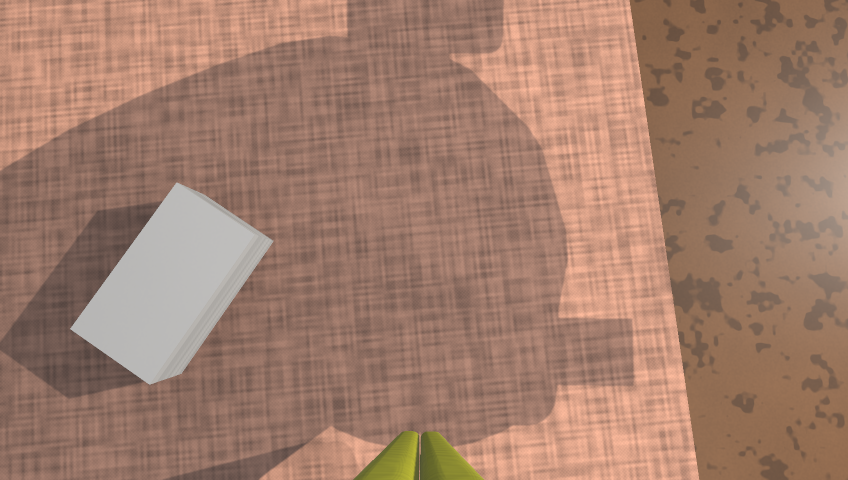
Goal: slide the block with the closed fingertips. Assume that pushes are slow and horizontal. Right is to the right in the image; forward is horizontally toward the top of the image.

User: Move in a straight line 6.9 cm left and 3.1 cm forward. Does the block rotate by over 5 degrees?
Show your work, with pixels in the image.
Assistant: The push goes from (419, 457) to (159, 336).
In the image, it goes mostly left.
The center of mass is at (179, 281). Projected to the push's height, it's at (171, 281).
The push's line passes below the center of mass.
Pushing left, below the center of mass, turns it clockwise.
Answer: Yes

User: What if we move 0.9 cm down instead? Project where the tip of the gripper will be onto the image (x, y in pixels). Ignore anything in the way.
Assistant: (419, 445)

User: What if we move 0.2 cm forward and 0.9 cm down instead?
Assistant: (419, 437)
